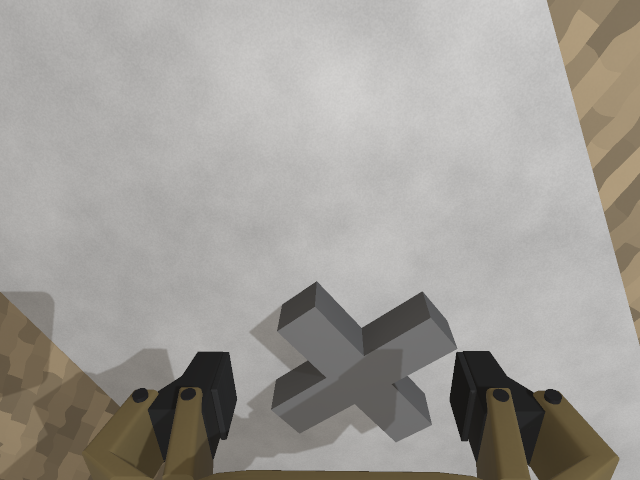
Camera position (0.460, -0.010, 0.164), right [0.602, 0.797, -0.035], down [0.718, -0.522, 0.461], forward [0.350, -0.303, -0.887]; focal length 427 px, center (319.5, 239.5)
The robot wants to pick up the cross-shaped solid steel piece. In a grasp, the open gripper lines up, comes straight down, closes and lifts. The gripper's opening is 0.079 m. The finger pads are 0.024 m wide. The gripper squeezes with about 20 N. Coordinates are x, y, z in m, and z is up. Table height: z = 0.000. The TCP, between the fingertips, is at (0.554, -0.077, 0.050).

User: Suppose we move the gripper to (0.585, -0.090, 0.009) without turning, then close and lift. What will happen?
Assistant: It's held firmly, and lifts cleanly.
